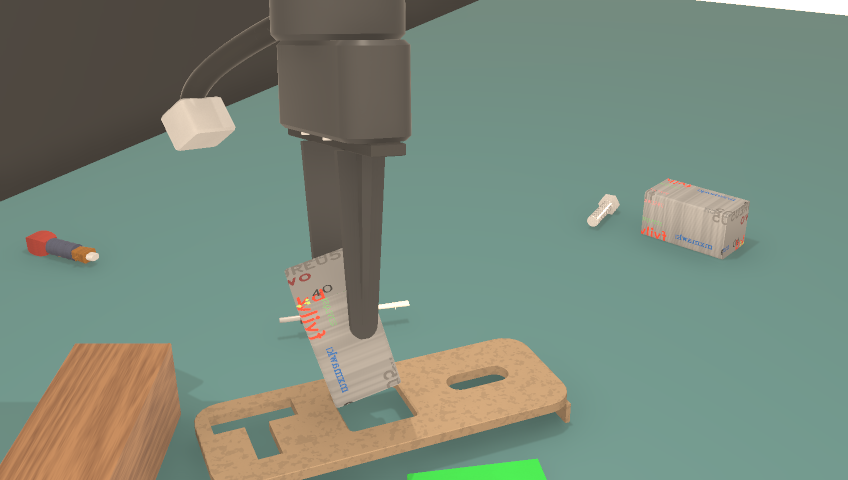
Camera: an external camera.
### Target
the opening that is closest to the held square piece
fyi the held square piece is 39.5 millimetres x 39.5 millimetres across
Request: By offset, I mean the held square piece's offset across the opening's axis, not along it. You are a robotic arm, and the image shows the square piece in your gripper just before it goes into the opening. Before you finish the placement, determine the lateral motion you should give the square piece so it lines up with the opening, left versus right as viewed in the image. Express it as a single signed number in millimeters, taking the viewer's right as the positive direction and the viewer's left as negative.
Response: +6 mm
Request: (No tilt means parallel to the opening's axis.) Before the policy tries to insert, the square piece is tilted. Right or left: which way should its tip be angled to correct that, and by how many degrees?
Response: Left, 13 degrees
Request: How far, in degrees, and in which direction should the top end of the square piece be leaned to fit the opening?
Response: 13° to the right
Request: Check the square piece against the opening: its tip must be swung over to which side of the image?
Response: Left
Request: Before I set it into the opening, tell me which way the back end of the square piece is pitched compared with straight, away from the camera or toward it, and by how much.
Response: Toward the camera by 8°
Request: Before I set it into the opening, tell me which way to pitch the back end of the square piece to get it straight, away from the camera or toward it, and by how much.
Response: Away from the camera by 8°
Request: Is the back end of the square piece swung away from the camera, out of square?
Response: No
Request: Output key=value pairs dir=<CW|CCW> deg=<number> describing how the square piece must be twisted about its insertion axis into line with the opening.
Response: dir=CCW deg=6
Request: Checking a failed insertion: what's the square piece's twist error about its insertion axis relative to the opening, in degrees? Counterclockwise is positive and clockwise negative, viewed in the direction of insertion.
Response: -6°
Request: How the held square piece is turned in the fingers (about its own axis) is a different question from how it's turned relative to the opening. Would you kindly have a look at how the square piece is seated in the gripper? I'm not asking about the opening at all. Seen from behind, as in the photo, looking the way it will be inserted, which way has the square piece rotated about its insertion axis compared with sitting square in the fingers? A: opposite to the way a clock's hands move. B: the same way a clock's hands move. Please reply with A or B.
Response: B
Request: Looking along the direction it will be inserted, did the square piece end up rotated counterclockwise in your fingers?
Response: No
